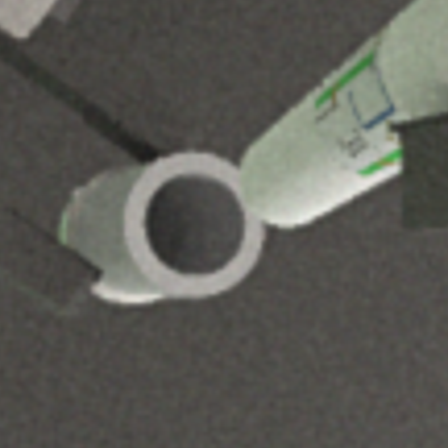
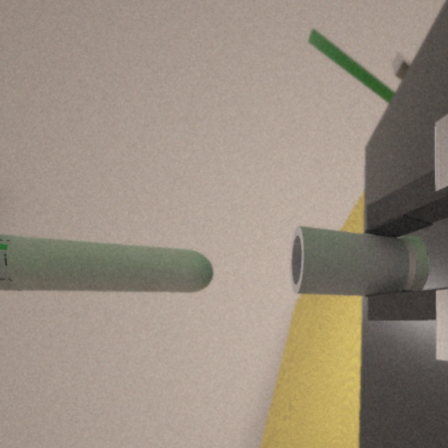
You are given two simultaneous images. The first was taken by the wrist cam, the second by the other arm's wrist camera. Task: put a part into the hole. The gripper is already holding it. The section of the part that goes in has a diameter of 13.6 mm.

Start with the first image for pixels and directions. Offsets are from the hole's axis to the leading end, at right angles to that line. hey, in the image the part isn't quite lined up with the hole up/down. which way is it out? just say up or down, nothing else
up
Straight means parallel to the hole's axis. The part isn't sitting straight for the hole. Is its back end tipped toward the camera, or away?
Toward
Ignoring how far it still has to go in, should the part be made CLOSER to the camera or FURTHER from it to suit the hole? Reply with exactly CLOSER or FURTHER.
CLOSER
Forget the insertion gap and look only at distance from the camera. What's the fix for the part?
Move it toward the camera.
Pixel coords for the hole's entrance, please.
(195,224)
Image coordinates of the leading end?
(274,187)
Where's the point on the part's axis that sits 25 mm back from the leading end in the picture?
(324,152)
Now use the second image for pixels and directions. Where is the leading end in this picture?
(212,272)
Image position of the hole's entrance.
(296,260)
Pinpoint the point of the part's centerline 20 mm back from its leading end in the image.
(136,268)
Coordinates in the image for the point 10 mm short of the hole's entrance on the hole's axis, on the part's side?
(267,258)
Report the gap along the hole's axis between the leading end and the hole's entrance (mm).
27
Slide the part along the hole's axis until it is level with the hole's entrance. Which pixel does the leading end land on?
(296,277)
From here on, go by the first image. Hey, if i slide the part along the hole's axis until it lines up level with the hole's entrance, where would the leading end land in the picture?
(219,199)
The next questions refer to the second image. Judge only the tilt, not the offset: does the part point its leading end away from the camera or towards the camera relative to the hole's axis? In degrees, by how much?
8° away
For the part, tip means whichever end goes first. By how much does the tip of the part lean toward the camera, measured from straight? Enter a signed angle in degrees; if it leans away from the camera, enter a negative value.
-8°
